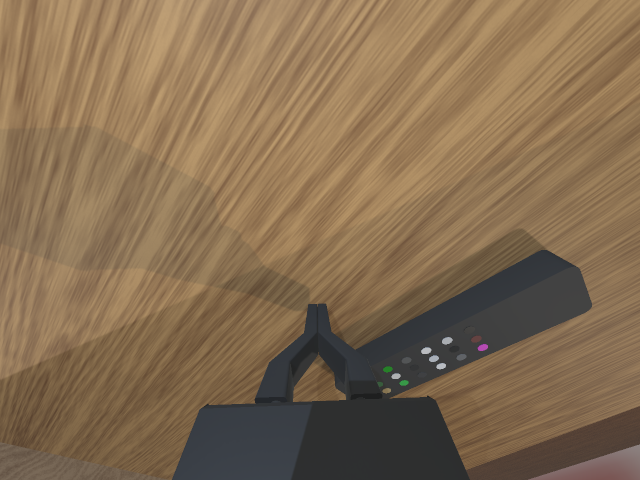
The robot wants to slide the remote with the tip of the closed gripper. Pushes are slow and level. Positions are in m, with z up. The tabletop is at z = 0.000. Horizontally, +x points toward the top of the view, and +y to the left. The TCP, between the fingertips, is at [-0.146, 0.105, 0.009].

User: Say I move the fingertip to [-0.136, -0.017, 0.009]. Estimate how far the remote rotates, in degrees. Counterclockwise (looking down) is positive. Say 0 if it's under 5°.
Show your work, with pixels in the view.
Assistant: The push goes from [317, 315] to [498, 302].
In the view, it goes mostly right.
The center of mass is at [442, 340].
The push's line passes above the center of mass.
Pushing right, above the center of mass, turns it clockwise.
Answer: -15
